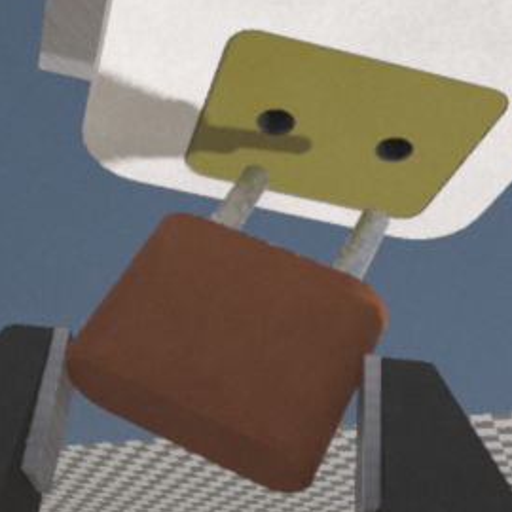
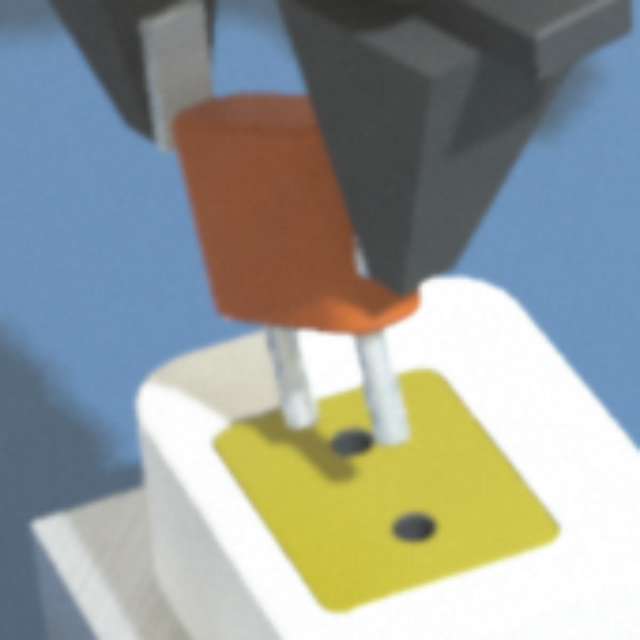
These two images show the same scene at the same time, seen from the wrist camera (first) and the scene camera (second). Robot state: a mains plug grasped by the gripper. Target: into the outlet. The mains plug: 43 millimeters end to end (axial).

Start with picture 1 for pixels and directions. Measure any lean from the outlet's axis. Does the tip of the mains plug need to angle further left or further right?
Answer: Further left

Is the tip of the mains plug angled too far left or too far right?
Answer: Too far right

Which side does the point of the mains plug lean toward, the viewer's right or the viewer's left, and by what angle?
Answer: The viewer's right, 22°

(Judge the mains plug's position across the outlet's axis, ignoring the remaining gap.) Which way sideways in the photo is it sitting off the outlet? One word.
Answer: left

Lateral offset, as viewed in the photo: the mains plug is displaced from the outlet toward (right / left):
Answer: Left

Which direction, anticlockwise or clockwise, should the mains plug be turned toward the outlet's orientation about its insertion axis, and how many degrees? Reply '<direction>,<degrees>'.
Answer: clockwise,16

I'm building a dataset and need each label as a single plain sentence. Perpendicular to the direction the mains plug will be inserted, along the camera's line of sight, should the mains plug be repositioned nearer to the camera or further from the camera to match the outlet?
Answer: It should be repositioned nearer to the camera.

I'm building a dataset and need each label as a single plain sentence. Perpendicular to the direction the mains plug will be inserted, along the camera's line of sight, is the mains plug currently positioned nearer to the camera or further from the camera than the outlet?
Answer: It is positioned further from the camera.

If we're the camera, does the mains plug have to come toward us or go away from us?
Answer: toward us

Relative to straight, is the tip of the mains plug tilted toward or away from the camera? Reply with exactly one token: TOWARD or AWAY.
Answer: AWAY
